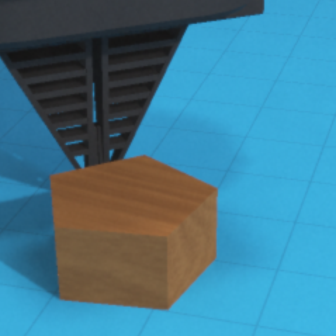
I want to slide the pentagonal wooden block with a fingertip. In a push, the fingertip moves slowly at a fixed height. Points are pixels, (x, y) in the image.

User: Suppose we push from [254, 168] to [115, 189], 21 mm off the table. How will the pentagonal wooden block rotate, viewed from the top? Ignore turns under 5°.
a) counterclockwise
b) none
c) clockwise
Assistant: a
